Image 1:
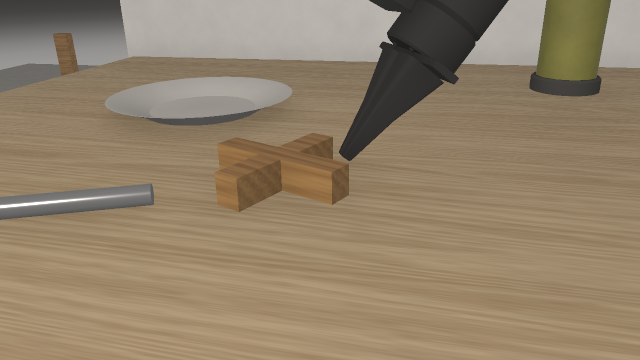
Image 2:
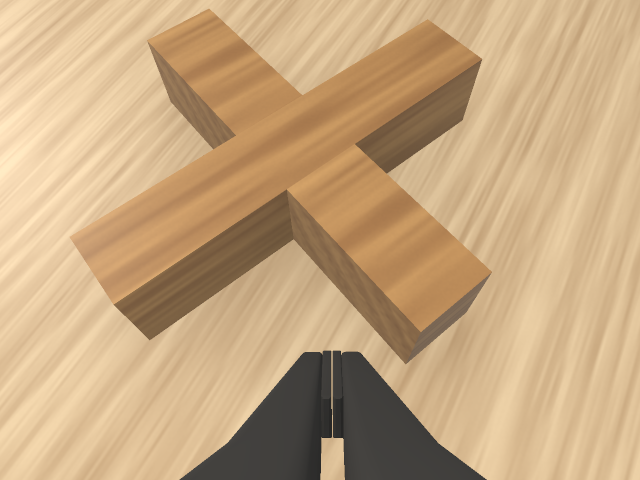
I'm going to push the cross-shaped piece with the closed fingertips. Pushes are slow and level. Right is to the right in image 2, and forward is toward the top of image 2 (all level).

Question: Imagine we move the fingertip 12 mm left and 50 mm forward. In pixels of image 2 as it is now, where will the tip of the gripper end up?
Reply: (287, 187)

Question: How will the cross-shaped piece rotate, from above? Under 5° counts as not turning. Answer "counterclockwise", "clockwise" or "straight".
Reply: straight
